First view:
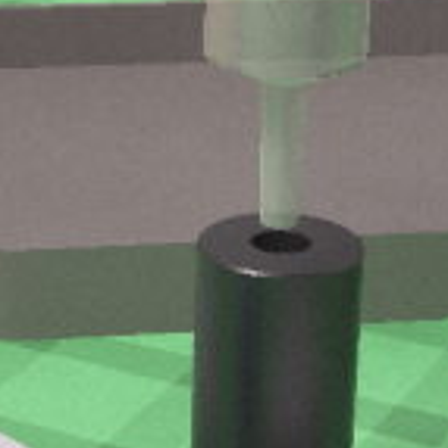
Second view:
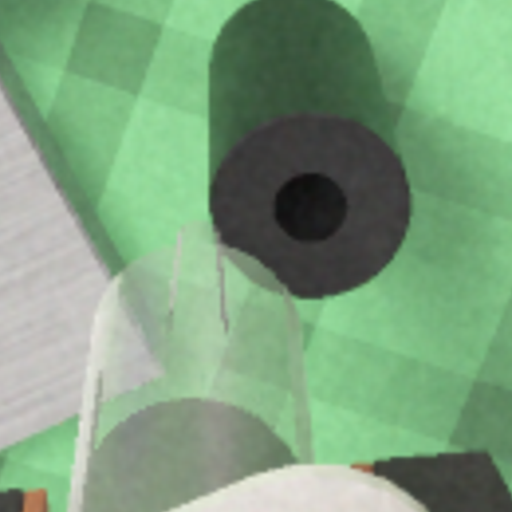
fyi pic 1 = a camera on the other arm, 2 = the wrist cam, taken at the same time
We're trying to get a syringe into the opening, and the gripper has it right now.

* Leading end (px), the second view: (199, 240)
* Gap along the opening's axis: 7.4 mm
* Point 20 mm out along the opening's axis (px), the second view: (321, 294)
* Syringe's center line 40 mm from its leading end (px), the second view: (194, 451)
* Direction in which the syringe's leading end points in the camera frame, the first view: [-0.01, 0.94, 0.33]
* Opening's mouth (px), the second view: (310, 207)
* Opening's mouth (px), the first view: (280, 242)
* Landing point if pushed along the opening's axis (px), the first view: (276, 278)
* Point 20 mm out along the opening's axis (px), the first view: (287, 92)
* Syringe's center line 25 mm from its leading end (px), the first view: (287, 22)
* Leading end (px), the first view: (279, 221)
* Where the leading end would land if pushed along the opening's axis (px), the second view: (199, 210)
